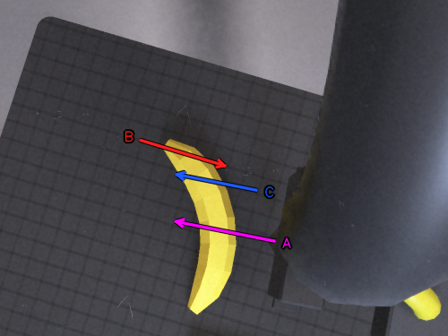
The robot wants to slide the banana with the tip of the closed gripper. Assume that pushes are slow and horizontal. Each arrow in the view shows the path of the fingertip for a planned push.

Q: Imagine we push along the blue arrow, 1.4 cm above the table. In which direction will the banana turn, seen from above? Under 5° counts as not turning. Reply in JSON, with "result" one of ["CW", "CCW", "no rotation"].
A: {"result": "CCW"}
